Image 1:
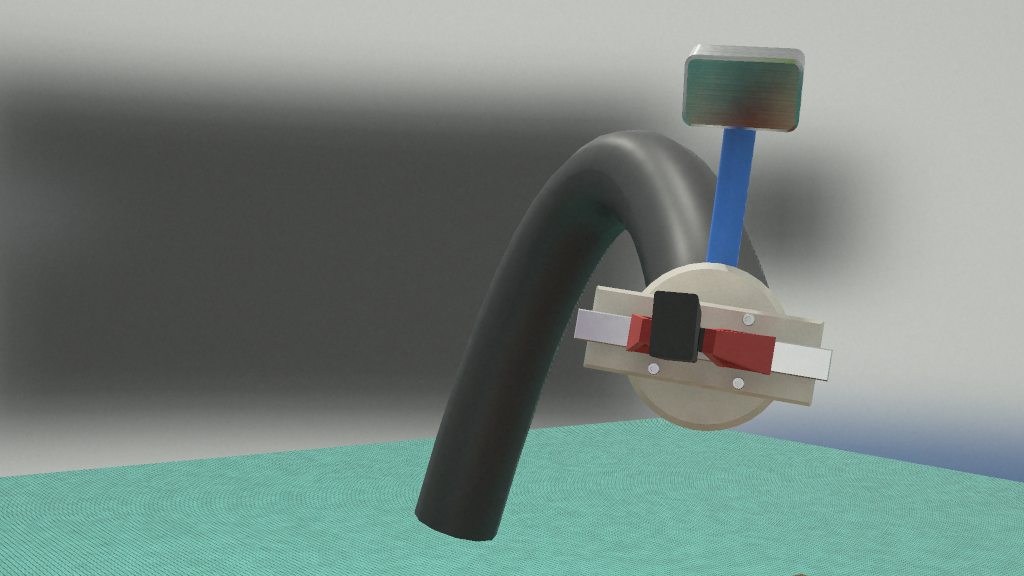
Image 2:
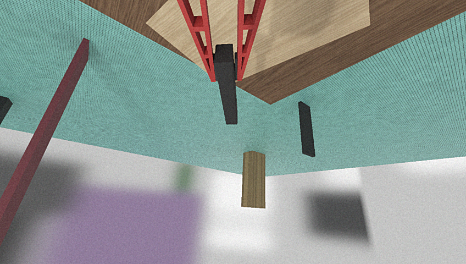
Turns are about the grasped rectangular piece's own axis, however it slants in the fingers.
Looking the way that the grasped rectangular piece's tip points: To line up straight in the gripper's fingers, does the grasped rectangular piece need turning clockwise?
no

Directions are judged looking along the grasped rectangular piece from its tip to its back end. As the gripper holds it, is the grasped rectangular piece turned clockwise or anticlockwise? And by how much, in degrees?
anticlockwise, 4 degrees

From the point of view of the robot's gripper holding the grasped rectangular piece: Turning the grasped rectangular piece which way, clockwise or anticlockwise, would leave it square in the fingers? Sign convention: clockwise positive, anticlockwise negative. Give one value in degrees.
-4

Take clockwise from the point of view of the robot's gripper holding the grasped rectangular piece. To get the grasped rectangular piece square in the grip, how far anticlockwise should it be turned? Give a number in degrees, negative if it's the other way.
4

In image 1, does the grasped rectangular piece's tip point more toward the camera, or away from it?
toward
